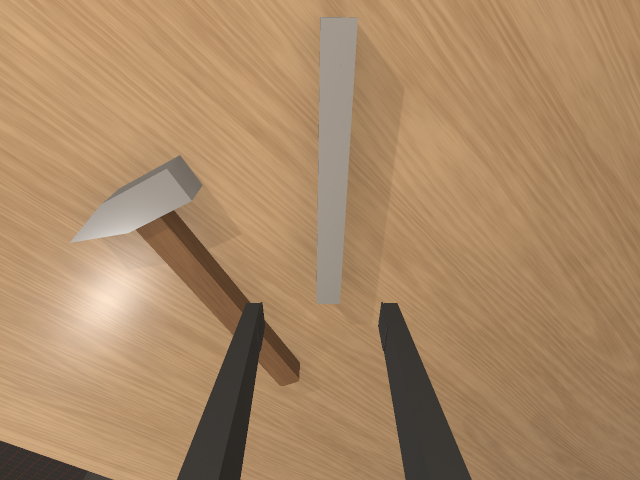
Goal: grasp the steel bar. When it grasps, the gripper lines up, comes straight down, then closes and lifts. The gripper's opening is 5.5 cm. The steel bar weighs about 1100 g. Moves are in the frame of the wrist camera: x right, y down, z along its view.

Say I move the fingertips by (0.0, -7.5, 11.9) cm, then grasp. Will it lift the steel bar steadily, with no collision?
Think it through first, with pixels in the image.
Open fingertips: (287, 190) and (355, 190)
Their height above the table: 0.5 cm
Way in: clear.
The fingers overlap it by 2.5 cm from their tips.
Width at the pads: 2.1 cm
Once gripped, the pads press on it head-on.
Weight: about 1100 g
Center of mass: (331, 185), 0.9 cm horizontally from the middle of where it's gripped
The pads can hold that.
Answer: Yes

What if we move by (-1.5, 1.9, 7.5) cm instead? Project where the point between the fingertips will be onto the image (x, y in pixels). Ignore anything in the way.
(299, 318)

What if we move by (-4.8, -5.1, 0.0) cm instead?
(221, 207)

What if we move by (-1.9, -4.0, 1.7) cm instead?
(284, 231)

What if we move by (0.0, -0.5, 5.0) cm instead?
(321, 288)
